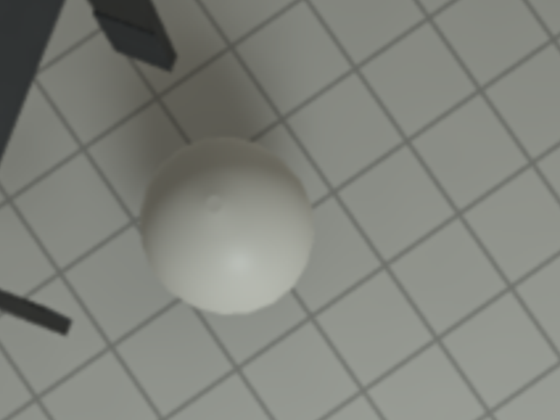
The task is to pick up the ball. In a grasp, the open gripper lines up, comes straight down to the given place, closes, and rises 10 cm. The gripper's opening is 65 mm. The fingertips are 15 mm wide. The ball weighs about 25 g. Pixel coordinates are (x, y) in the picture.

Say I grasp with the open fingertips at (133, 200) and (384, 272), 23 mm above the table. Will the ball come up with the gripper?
Yes.
